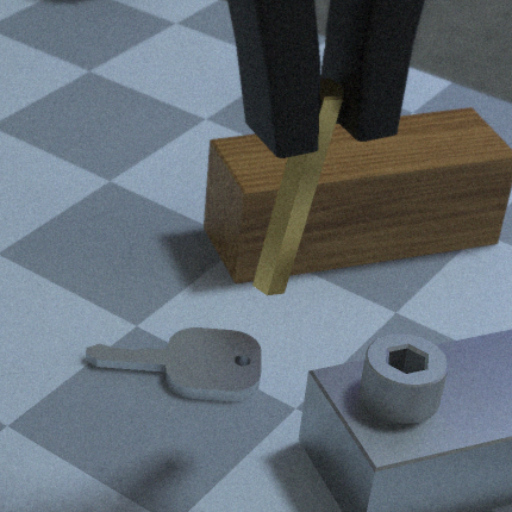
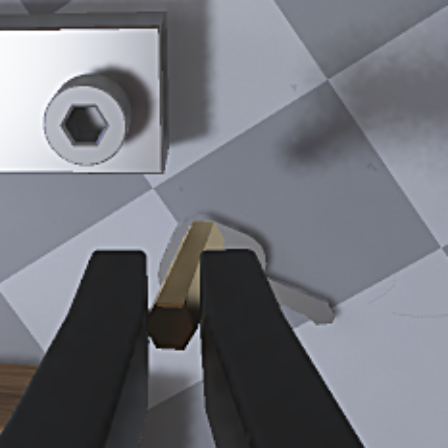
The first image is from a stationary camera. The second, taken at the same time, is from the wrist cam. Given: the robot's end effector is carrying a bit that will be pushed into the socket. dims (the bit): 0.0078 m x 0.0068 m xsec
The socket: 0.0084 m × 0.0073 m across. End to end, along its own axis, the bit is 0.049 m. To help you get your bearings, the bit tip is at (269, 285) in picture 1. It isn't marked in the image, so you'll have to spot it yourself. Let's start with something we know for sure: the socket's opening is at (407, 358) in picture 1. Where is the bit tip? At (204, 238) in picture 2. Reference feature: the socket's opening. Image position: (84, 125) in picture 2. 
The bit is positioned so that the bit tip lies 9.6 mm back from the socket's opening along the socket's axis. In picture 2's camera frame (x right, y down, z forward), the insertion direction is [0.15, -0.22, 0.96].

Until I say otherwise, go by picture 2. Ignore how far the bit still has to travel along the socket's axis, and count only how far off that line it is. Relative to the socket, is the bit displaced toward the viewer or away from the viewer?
Away from the viewer
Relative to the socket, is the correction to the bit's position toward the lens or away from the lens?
Toward the lens
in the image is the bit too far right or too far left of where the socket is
too far right
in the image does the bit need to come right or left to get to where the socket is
left
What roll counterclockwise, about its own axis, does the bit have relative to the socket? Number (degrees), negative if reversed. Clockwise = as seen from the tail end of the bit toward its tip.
0
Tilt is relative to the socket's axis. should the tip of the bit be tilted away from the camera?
no
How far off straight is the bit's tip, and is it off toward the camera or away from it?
5°, away from the camera
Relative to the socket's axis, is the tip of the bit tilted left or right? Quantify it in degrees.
Right, 6°
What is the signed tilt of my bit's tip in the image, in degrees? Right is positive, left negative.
6°
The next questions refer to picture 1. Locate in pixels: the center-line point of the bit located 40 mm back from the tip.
(314, 128)
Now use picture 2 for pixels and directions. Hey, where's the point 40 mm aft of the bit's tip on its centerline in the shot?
(177, 306)
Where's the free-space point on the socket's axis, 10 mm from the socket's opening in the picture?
(77, 139)
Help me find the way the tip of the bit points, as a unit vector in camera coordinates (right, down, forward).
[0.23, -0.10, 0.97]
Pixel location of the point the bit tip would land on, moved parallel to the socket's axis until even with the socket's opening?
(204, 220)
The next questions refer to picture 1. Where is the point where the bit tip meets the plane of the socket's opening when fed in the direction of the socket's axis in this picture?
(265, 321)
